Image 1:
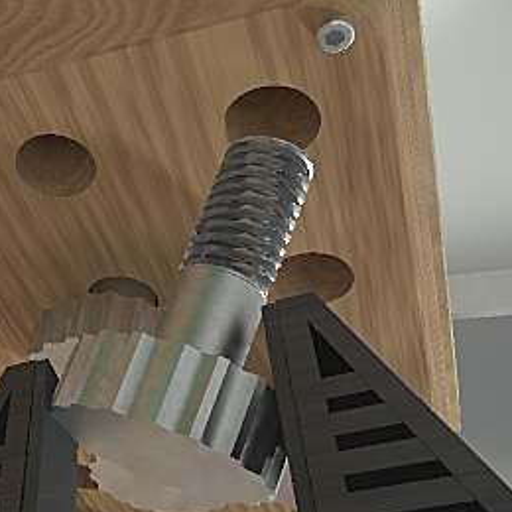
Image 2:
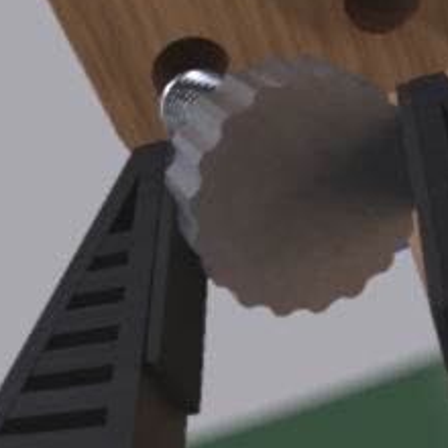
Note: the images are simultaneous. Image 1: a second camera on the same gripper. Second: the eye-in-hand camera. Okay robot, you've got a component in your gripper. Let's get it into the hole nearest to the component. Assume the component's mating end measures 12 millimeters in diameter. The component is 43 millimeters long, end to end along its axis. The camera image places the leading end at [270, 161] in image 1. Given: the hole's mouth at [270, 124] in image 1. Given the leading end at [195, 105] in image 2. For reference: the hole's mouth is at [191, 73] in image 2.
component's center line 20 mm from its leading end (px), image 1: [220, 291]
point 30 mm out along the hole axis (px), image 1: [253, 289]
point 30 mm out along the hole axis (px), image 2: [216, 179]
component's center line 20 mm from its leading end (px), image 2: [241, 141]
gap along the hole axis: 8.6 mm
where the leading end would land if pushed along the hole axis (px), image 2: [189, 79]
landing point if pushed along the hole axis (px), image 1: [274, 118]

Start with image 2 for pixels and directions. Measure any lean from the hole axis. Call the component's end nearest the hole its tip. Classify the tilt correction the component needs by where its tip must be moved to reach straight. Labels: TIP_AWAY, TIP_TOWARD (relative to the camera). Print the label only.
TIP_TOWARD

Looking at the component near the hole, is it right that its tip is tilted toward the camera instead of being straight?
No

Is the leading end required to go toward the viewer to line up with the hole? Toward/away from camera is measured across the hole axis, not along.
yes

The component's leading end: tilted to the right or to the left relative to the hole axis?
left

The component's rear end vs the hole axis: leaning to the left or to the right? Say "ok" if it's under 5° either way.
right
